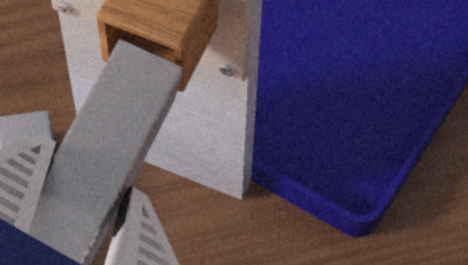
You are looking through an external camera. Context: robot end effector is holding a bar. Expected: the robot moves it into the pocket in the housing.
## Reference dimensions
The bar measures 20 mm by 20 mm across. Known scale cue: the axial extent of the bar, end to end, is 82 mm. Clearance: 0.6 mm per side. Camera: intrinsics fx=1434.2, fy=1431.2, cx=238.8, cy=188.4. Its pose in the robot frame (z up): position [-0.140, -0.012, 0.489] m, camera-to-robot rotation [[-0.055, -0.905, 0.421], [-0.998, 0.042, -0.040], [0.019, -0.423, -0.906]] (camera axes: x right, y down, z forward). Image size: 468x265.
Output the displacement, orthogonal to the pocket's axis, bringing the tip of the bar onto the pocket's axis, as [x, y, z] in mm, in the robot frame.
[1.8, 3.7, -0.9]
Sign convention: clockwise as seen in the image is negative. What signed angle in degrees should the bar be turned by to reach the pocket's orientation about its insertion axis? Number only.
8
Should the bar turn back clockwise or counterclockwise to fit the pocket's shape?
counterclockwise
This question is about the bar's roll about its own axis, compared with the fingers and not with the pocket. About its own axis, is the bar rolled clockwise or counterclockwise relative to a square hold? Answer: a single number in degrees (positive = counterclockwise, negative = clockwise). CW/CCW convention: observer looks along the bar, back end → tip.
13
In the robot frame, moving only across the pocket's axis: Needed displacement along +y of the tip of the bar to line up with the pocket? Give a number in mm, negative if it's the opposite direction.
3.7
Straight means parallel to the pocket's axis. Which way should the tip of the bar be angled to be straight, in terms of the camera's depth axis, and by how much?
Toward the camera, 5°
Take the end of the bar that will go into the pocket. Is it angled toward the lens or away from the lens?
Away from the lens
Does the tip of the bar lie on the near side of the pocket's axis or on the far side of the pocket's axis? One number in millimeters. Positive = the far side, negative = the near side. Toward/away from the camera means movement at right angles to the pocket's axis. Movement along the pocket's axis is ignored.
-2.0
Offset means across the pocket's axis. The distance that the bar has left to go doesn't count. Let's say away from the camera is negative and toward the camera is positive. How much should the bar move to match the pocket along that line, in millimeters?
-2.0 mm
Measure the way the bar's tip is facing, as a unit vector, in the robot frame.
[0.90, -0.43, -0.08]
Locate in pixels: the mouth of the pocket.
[140, 55]
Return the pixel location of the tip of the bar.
[146, 71]
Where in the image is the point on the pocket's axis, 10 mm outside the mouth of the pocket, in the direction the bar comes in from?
[125, 83]
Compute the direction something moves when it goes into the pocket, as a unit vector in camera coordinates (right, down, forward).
[0.39, -0.83, 0.40]
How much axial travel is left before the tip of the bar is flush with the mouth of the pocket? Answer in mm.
4.7 mm
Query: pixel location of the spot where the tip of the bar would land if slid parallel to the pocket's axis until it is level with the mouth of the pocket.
[153, 58]
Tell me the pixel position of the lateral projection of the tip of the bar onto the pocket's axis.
[133, 68]
